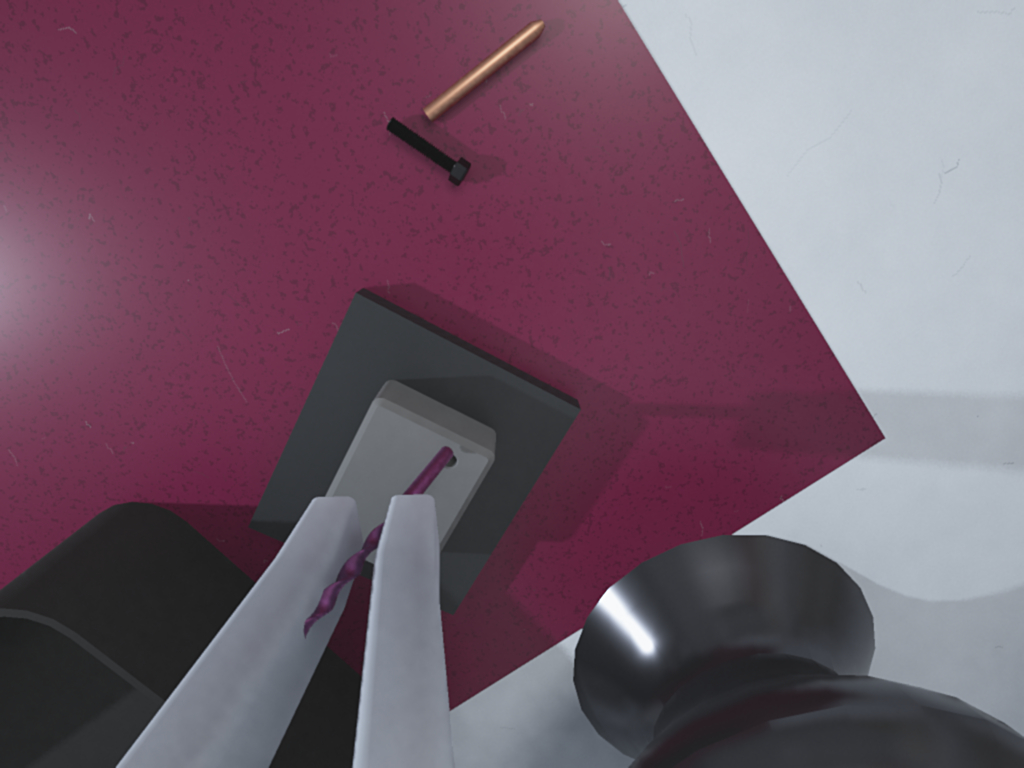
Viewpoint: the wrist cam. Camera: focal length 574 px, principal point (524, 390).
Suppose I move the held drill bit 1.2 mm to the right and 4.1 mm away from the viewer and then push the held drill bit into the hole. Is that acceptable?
Not yet. Tilt the held drill bit's back end 16° to the right and 10° toward the viewer, pivoting on its leading end. Then make that move, and slide it straight in.

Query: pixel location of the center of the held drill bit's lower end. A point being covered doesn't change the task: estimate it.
(447, 451)

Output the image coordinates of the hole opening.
(449, 461)

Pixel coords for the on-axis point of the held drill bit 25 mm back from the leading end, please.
(405, 503)

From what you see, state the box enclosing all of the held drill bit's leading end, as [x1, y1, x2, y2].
[441, 445, 454, 457]

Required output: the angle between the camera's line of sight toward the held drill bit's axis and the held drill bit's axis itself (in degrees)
39

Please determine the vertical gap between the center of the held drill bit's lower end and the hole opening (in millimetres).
2.9

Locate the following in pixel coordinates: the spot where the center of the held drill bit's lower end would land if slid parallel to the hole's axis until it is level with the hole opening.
(448, 447)

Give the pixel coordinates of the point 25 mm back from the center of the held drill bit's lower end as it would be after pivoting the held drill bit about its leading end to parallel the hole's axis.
(436, 497)
